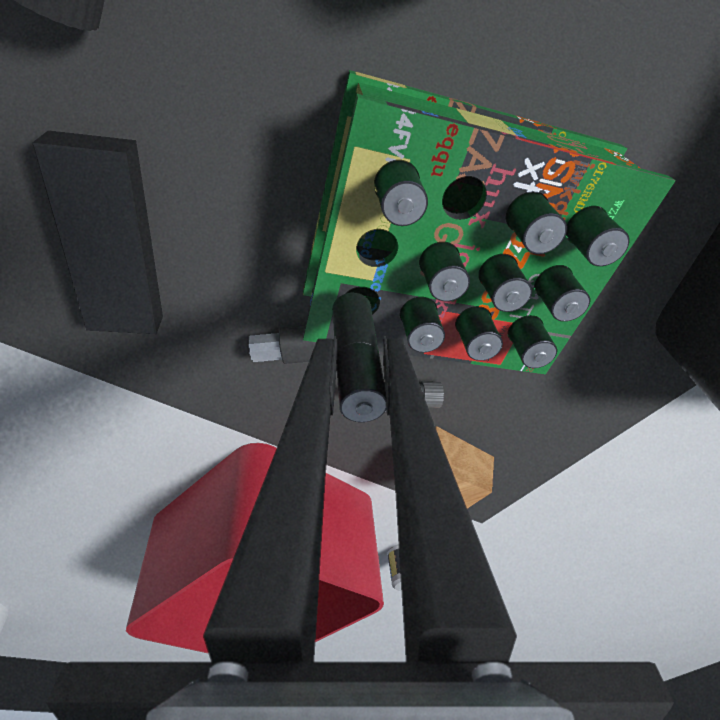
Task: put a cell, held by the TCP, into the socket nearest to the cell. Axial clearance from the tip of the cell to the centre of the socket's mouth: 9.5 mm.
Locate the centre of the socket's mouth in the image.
x=360, y=303
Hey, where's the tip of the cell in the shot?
x=351, y=308
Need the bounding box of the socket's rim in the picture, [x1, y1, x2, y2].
[341, 286, 379, 318]
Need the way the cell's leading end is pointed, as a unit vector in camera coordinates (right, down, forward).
[-0.09, -0.66, 0.75]
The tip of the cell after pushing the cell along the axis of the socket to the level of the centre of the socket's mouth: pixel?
x=349, y=294
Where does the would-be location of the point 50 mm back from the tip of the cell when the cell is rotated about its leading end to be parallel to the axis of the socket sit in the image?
x=364, y=407
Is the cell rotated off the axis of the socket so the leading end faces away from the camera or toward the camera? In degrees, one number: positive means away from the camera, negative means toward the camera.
0.2
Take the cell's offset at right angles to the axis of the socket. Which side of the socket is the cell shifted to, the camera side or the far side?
The camera side, 4.9 mm.
